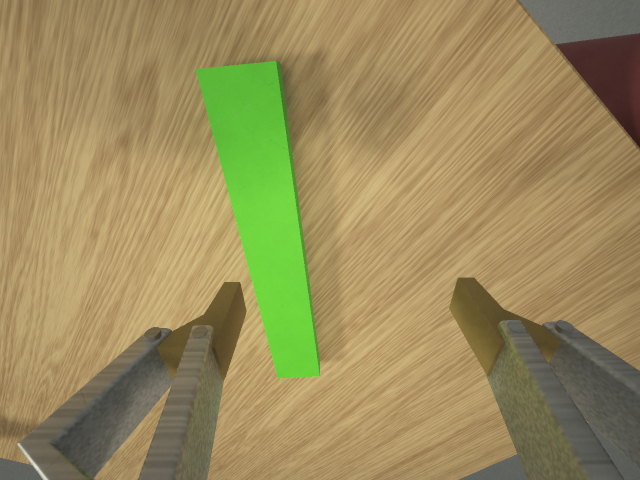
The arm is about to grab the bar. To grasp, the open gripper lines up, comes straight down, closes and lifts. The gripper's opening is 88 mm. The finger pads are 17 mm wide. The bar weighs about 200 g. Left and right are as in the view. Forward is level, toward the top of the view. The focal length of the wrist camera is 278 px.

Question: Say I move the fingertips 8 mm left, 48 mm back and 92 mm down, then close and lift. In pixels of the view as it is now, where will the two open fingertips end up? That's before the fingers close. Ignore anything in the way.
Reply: (269, 262) and (380, 260)

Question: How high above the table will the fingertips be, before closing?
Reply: 10 mm

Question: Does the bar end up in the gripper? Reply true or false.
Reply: false

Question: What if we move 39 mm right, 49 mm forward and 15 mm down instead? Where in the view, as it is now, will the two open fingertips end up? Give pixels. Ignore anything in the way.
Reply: (337, 173) and (573, 167)

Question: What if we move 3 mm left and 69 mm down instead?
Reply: (264, 223) and (403, 220)

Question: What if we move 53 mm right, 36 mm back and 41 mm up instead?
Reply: (376, 450) and (624, 448)

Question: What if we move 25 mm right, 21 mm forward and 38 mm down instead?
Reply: (305, 214) and (481, 210)
